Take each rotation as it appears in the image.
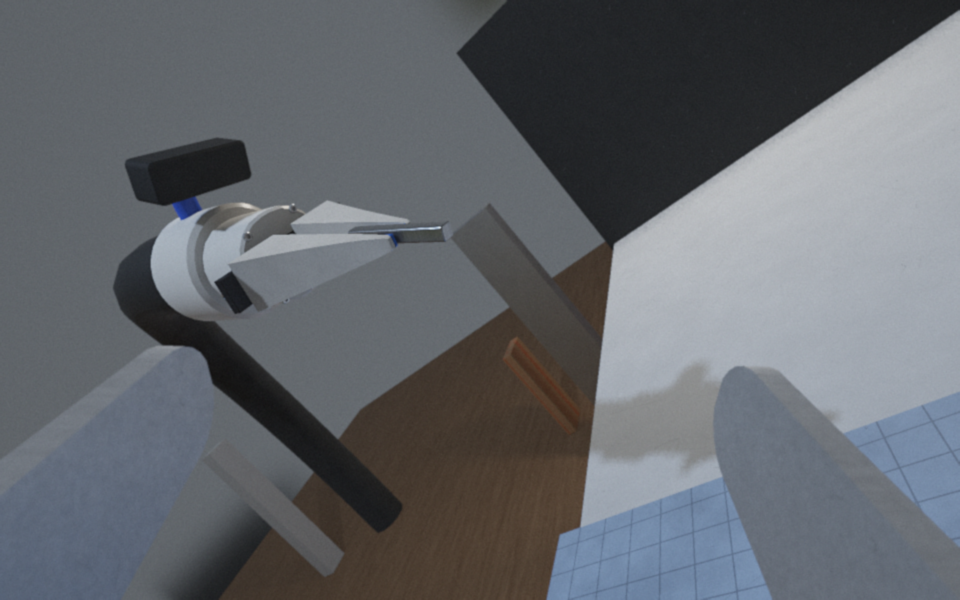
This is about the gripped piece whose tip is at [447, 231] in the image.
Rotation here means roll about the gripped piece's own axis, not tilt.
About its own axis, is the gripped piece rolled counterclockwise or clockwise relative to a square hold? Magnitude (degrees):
Clockwise, 4°
